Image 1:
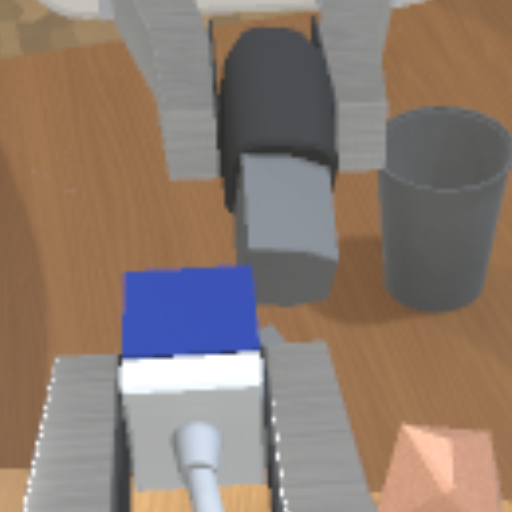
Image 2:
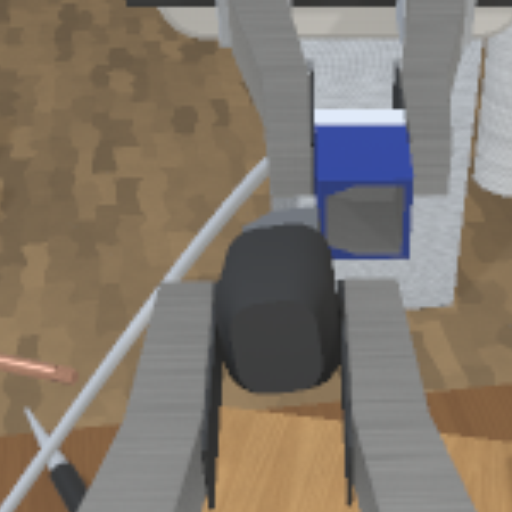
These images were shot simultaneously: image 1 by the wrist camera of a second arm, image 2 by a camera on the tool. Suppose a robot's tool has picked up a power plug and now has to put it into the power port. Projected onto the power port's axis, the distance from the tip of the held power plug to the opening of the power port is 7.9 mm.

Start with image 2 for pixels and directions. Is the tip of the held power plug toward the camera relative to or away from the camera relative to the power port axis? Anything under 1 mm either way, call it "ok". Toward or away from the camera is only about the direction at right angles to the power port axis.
ok
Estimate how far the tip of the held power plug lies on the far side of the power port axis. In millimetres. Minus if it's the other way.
0
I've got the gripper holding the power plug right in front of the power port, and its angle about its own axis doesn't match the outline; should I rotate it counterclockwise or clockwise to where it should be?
Rotate it 7.2° clockwise.
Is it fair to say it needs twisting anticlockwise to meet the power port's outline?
No
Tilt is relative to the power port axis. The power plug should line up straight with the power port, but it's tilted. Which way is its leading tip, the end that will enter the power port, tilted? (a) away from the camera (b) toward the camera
a
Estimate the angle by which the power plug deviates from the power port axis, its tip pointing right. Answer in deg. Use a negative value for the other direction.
0.2
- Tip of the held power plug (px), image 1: (288, 279)
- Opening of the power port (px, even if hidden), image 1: (193, 319)
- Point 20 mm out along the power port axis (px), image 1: (190, 236)
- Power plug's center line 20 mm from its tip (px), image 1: (279, 169)
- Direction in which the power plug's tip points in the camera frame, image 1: [0.08, 0.88, -0.47]
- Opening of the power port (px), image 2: (364, 220)
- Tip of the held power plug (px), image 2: (285, 249)
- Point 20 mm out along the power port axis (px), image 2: (370, 293)
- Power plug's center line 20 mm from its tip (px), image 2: (282, 289)
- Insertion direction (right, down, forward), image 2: [-0.06, -0.69, 0.72]
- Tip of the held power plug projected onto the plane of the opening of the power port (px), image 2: (285, 221)
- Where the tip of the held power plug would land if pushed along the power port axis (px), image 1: (293, 313)
